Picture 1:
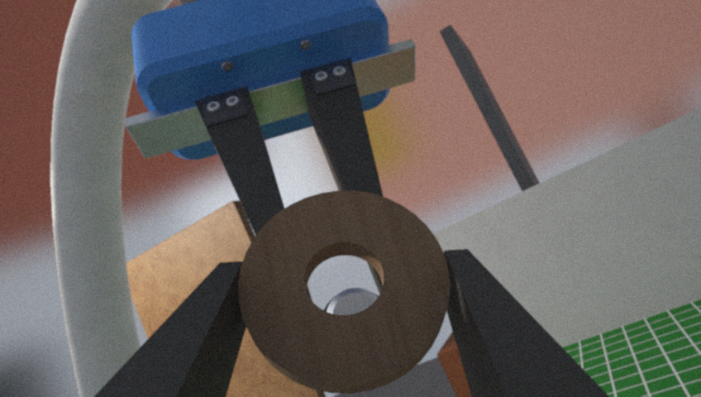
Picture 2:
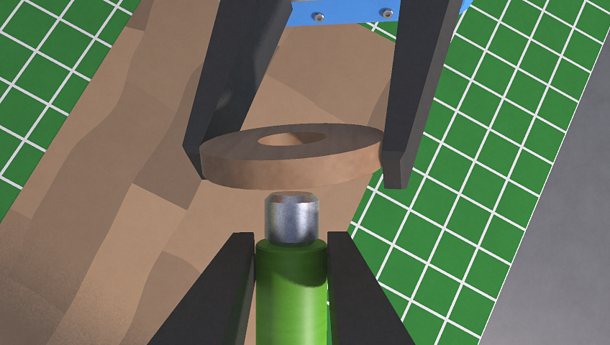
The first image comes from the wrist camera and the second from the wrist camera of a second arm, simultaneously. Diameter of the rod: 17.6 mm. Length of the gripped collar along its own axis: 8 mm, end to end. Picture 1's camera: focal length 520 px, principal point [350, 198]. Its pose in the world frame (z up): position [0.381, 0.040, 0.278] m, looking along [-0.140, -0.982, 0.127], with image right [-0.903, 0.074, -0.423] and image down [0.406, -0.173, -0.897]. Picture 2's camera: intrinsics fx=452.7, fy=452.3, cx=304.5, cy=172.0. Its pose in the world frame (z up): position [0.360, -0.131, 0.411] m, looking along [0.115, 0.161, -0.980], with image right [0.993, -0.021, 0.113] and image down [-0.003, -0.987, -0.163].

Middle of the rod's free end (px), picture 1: [355, 316]
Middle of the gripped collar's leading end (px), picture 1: [344, 289]
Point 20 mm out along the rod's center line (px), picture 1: [354, 302]
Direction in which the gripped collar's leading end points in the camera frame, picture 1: [0.02, 0.56, 0.83]
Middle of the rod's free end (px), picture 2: [291, 193]
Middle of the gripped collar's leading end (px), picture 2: [294, 163]
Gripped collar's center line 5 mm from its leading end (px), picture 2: [293, 147]
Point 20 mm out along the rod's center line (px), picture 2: [292, 131]
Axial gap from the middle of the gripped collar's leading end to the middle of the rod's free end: 10 mm
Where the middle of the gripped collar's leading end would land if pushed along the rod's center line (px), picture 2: [294, 195]
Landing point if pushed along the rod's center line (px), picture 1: [346, 296]
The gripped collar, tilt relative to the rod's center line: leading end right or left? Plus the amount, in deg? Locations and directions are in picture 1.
0°
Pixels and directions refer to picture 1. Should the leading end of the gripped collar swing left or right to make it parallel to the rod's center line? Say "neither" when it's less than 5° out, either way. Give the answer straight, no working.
neither
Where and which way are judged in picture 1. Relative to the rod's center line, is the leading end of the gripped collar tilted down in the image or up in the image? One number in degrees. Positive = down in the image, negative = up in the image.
12
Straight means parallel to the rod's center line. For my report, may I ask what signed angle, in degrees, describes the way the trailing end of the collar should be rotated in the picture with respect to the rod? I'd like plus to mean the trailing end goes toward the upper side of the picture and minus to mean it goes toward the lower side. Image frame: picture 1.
-12°
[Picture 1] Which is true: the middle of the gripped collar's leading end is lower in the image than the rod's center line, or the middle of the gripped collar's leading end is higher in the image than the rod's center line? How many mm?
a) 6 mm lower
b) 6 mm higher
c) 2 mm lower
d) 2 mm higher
b
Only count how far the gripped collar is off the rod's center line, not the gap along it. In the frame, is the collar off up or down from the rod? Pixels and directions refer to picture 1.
up
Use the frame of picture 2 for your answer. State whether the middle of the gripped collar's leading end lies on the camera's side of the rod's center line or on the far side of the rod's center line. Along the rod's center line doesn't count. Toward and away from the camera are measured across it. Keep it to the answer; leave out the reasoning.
Camera's side
